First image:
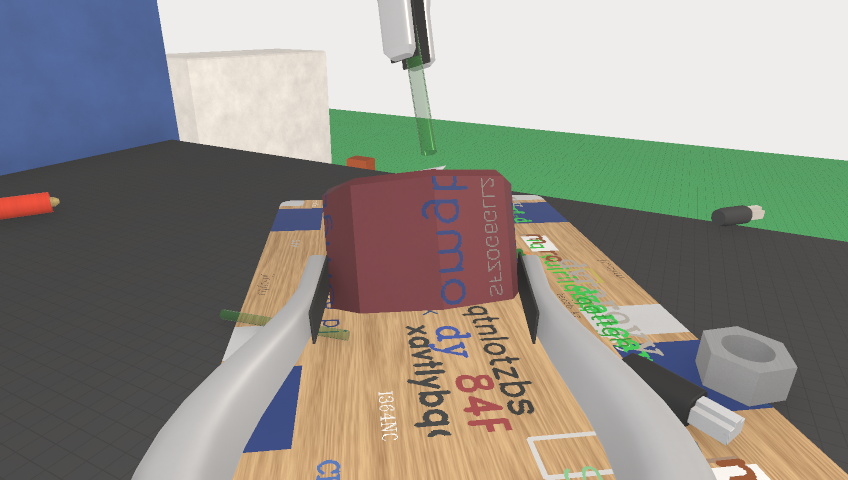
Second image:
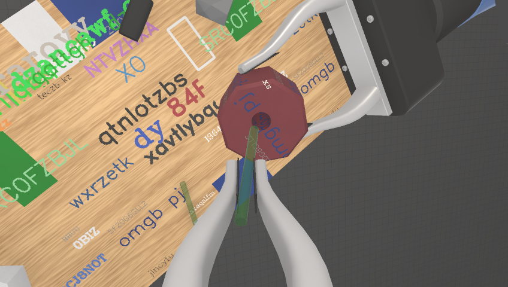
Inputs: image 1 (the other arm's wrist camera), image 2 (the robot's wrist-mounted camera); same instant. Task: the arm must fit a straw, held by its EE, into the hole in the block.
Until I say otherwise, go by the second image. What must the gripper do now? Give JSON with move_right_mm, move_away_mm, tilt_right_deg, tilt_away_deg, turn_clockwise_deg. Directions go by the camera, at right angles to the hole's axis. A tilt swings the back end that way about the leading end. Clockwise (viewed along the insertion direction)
{"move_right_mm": 4.6, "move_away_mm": -0.5, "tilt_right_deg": 7, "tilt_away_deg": -7, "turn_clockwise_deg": 0}
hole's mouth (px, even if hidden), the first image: (427, 182)
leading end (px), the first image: (429, 152)
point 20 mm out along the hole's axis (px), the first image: (422, 116)
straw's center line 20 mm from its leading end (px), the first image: (419, 93)
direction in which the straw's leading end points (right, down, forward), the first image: [0.15, 0.97, -0.17]
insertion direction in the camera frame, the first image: [0.08, 1.00, -0.01]
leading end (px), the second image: (254, 129)
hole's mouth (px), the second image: (261, 121)
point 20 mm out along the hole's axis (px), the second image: (263, 135)
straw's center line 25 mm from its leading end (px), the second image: (250, 154)
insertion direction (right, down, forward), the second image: [-0.03, -0.45, 0.89]
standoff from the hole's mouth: 9.7 mm
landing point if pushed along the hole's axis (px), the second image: (253, 122)
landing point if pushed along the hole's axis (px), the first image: (431, 183)

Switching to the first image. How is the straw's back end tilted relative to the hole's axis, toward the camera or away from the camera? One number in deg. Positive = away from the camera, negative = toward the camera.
9

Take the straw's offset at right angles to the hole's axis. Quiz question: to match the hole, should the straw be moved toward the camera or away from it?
Toward it

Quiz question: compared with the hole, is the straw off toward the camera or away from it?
Away from it

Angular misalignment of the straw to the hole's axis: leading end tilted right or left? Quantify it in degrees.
4 deg right

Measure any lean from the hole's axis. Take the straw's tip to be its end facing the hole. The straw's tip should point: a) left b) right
a
